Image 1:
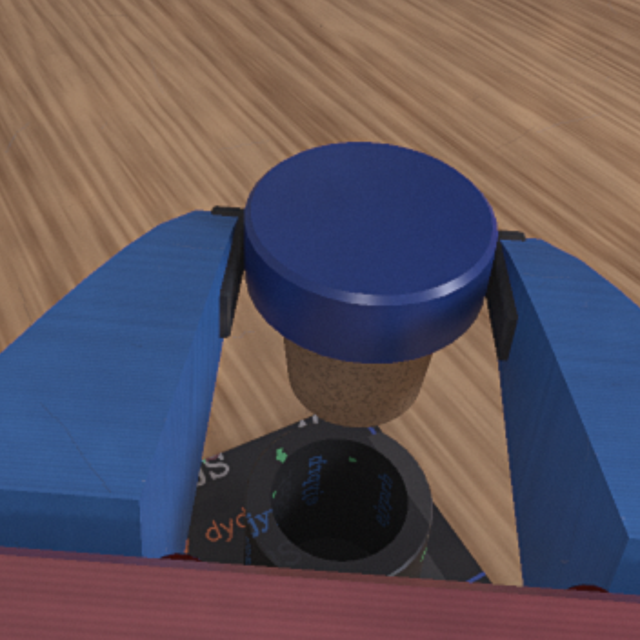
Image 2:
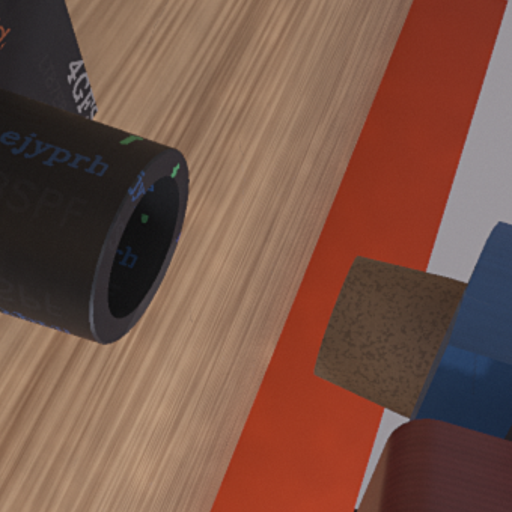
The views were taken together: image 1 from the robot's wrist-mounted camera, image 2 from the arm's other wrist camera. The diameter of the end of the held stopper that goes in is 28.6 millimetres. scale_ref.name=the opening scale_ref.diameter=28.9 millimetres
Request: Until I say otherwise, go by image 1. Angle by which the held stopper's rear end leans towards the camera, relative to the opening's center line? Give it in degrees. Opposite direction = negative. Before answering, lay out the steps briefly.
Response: Leading end at x=355, y=370
30 mm back along its center line: x=367, y=247
If it were straight, that would be at x=369, y=242
The difference has a component of 5.2 px nearer to the camera
At about 3.81 px/mm, that's 5.2 / 3.81 = 1.4 mm
Its rear end leans asin(1.4 / 30) = 3° that way, so its leading end points further from the camera
Answer: 3
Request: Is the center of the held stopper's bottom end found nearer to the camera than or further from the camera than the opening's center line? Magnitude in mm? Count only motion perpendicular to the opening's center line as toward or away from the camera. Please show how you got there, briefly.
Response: Image 1: leading end at x=355, y=370, opening at x=339, y=495
Image 2: leading end at x=336, y=314, opening at x=146, y=247
Let g be the gap along the axis, d the offset away from image 1's camera, and s the offset to the right in image 1
s ≈ 0.3 mm
In image 1 it looks 21.3 mm out along the axis: 0.58 g + 0.81 d = 21.3
In image 2 it looks 36.4 mm out along the axis: 0.96 g + 0.26 d + 0.15 s = 36.4
Solving: g = 38.1 mm, d = -1.0 mm
Answer: nearer, 1.0 mm
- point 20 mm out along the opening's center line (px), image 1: x=346, y=432
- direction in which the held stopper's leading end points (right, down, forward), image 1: [-0.06, 0.82, 0.57]
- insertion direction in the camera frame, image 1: [-0.07, 0.85, 0.53]
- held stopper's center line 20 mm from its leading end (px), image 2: x=432, y=348
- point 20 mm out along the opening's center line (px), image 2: x=247, y=280
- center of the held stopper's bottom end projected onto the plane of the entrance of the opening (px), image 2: x=143, y=251
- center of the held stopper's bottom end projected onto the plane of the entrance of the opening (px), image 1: x=340, y=501
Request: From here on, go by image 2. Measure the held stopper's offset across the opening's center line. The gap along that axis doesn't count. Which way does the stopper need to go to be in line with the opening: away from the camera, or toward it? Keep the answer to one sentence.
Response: It needs to go away from the camera.
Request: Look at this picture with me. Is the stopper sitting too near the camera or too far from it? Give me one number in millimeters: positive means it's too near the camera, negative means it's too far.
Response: +0.9 mm
